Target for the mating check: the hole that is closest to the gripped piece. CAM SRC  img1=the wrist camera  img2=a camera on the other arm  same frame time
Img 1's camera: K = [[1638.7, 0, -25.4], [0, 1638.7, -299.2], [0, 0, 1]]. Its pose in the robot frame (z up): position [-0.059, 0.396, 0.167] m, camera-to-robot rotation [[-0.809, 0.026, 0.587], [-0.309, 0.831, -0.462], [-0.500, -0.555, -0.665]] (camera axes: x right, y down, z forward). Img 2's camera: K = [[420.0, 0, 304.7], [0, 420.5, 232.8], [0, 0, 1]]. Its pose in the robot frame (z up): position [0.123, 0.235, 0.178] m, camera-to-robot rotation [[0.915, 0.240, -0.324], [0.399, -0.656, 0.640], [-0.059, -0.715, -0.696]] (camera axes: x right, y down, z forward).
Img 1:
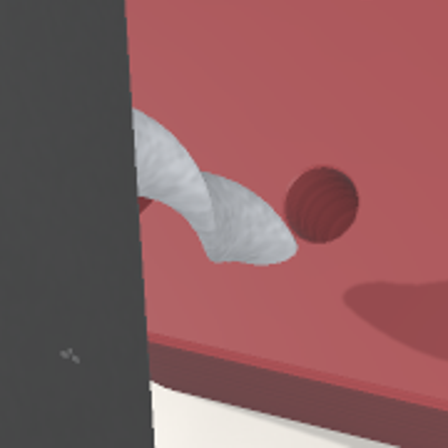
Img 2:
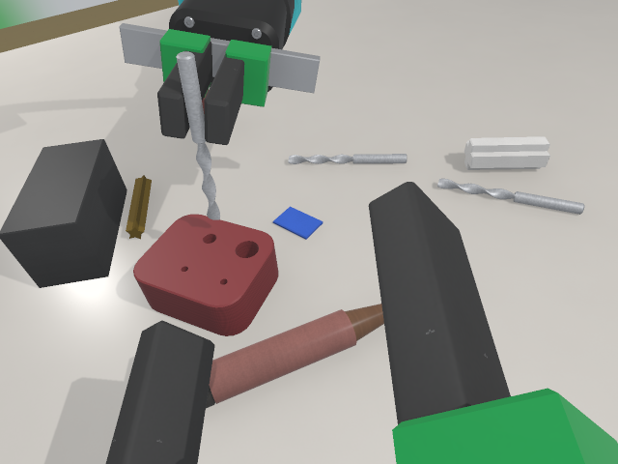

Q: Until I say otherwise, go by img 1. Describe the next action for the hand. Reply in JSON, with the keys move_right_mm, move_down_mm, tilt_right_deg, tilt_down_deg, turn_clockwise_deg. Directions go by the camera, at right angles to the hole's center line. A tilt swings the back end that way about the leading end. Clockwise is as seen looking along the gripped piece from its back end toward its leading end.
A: {"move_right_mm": 3.0, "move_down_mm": -6.5, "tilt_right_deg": 4, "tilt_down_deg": 0, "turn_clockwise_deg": 0}
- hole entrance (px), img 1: (320, 203)
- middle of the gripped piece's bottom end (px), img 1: (262, 247)
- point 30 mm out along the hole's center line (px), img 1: (186, 72)
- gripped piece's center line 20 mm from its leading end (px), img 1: (148, 168)
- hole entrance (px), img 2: (209, 238)
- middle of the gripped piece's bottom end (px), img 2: (214, 217)
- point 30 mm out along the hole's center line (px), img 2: (196, 194)
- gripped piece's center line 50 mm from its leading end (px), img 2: (199, 133)
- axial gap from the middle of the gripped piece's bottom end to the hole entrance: 8.7 mm
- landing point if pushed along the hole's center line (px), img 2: (217, 229)
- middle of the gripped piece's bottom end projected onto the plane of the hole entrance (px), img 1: (298, 279)

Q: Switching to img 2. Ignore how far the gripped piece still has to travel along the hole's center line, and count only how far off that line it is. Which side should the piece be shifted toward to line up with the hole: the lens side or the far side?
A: the lens side
